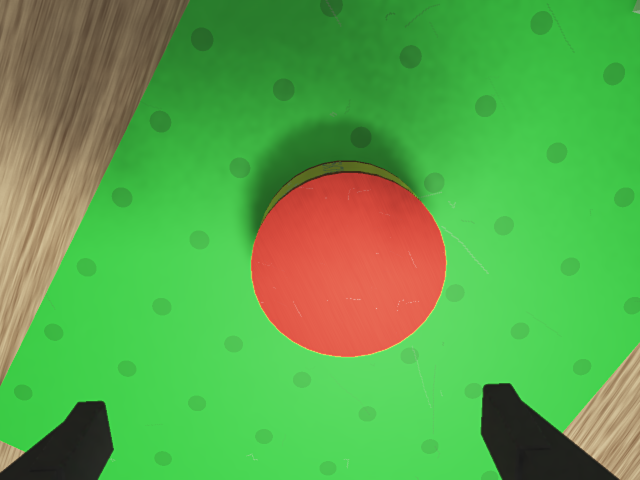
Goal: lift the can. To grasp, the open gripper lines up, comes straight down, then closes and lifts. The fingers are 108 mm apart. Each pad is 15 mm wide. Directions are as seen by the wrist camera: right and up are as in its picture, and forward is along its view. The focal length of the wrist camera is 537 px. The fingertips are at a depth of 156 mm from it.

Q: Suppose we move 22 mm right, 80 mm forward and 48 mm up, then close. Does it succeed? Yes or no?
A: Yes

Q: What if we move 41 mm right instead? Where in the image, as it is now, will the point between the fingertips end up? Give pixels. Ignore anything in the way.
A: (436, 417)

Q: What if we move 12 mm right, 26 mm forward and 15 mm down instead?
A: (333, 438)

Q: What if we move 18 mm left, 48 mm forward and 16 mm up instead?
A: (253, 332)

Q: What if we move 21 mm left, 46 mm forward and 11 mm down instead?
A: (246, 405)

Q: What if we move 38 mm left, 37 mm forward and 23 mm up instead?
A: (196, 320)

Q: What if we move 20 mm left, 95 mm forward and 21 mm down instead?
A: (261, 396)

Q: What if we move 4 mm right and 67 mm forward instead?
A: (312, 364)

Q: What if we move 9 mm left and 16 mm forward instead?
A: (270, 400)
